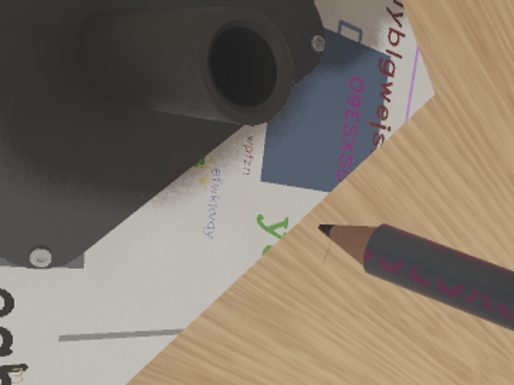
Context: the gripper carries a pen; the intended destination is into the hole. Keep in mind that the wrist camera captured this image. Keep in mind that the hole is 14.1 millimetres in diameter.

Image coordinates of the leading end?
(319, 226)
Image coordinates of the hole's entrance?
(248, 68)
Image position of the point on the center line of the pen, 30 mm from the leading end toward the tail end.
(458, 280)
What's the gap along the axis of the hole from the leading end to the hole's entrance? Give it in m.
0.0162 m
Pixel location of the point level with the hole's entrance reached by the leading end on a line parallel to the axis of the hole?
(269, 212)
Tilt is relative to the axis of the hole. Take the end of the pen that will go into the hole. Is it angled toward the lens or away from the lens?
Toward the lens
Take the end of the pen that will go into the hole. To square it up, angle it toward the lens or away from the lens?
Away from the lens
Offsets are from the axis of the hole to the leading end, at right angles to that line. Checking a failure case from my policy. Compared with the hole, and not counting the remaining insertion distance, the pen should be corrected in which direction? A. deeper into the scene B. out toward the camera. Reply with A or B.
B
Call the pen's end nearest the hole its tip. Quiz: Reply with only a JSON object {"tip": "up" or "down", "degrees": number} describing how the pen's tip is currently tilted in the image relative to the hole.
{"tip": "up", "degrees": 8}
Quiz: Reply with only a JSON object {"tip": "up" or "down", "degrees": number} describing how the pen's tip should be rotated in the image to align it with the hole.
{"tip": "down", "degrees": 8}
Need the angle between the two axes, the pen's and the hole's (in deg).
21°
